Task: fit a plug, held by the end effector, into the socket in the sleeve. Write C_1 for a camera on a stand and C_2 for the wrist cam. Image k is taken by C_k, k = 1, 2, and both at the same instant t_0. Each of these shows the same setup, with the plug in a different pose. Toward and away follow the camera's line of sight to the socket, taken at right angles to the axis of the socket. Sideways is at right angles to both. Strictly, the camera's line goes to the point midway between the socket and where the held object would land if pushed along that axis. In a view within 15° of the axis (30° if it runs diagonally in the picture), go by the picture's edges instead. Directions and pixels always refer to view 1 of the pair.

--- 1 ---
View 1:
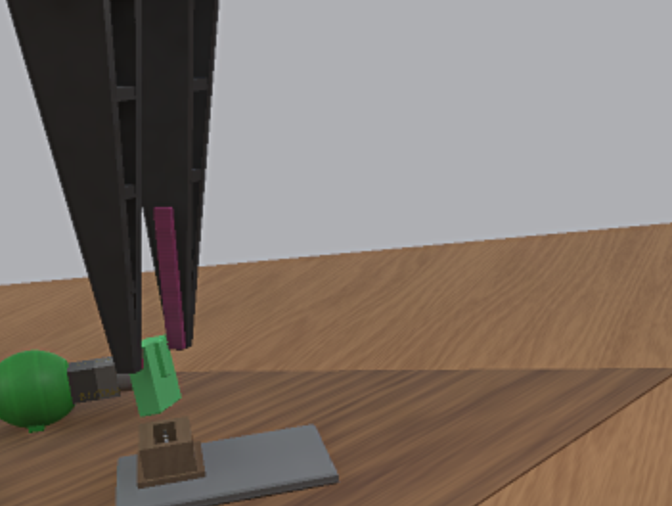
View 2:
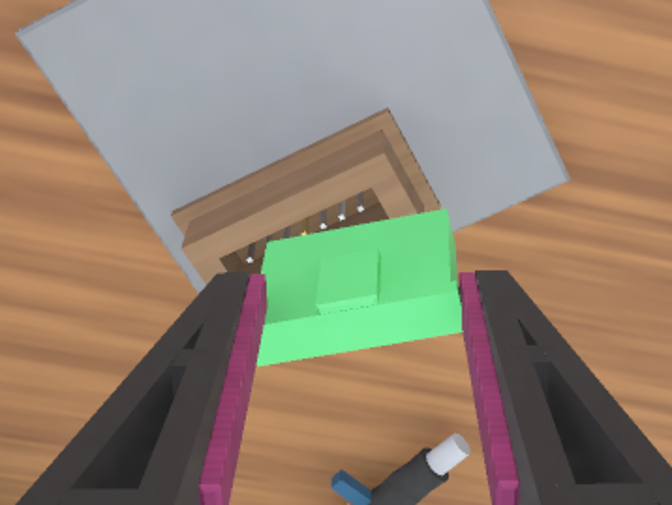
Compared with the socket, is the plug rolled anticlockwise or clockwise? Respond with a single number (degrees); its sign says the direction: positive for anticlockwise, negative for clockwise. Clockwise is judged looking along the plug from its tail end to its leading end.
-13

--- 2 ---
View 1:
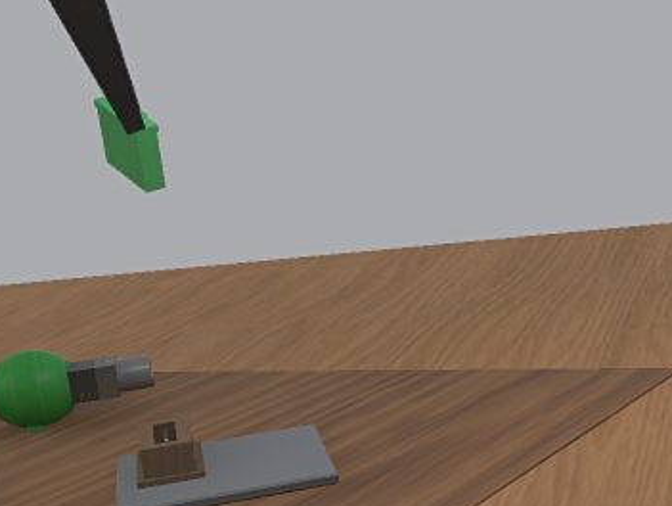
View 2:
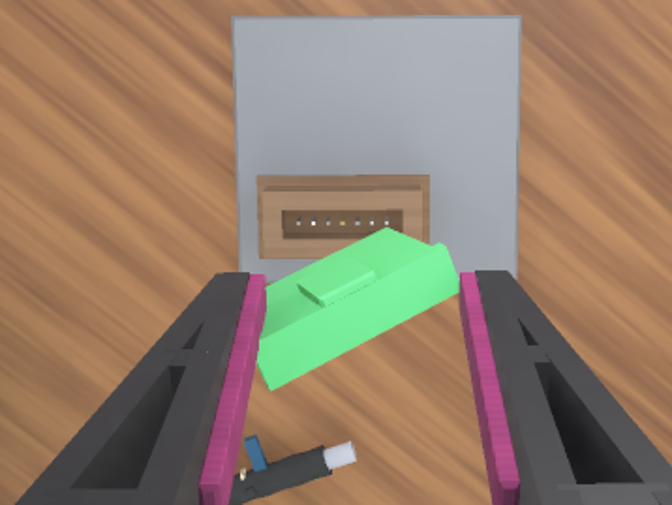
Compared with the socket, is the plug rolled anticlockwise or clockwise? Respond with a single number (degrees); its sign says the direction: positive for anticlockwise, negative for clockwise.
22

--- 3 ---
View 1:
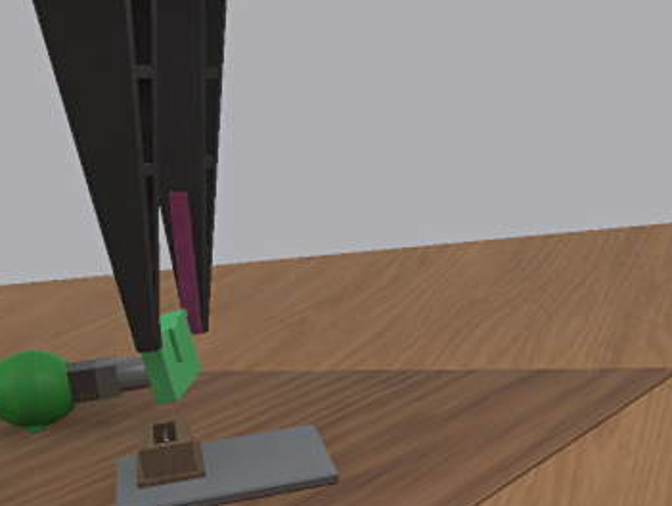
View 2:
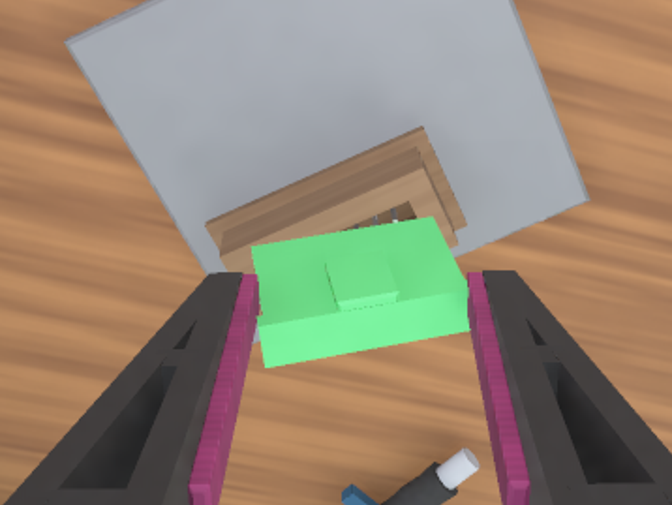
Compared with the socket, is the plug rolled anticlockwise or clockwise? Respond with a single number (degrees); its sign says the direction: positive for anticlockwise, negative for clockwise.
-19

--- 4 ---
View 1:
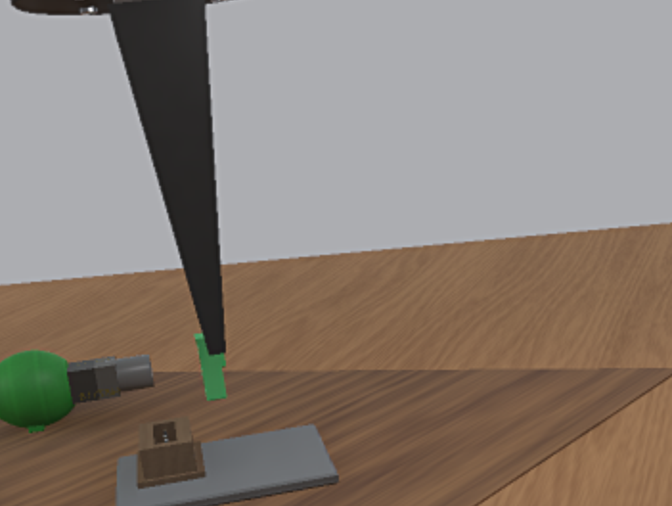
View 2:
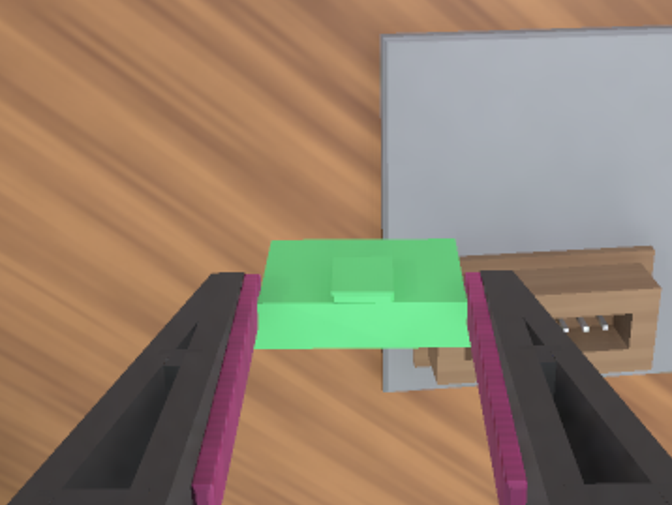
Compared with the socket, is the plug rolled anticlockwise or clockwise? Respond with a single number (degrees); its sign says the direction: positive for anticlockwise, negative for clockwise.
0

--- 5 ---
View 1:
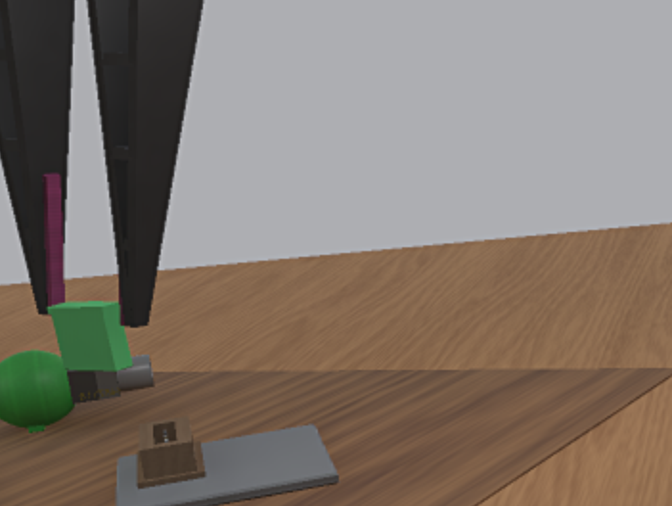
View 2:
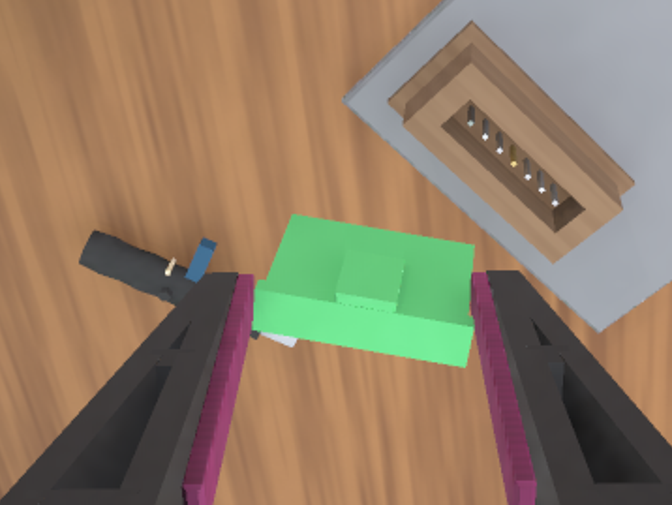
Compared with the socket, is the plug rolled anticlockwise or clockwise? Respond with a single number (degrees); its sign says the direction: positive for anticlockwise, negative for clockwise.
36

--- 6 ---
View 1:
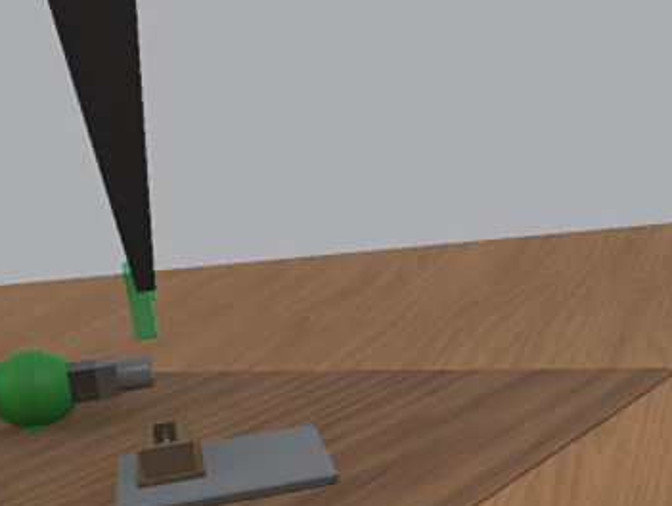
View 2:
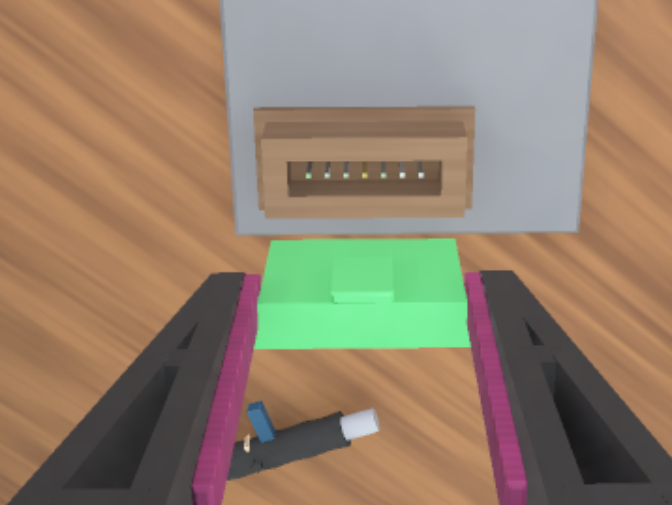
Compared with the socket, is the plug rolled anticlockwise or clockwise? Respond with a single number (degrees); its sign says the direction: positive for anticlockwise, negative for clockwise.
0
